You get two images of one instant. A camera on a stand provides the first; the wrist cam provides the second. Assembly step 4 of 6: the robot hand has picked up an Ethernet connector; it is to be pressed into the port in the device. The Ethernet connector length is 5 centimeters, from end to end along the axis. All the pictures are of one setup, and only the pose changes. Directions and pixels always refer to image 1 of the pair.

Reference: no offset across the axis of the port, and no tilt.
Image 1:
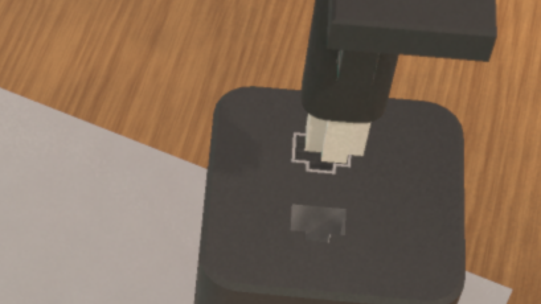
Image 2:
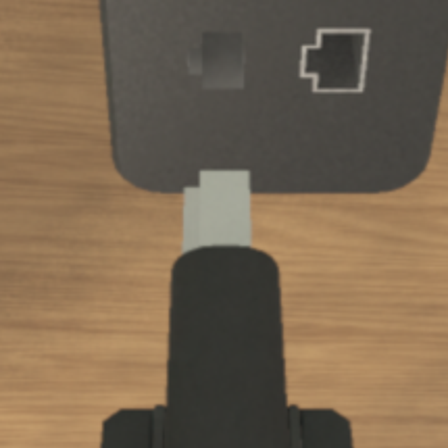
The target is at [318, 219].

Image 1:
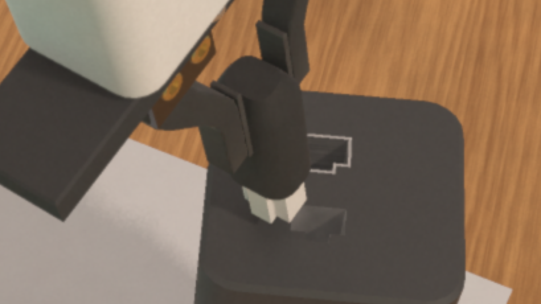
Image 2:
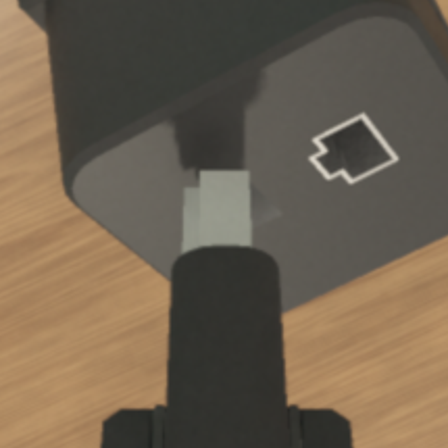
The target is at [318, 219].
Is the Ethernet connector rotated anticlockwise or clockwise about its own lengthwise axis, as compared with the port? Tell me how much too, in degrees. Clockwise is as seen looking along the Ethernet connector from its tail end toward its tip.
clockwise, 30°
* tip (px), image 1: [275, 199]
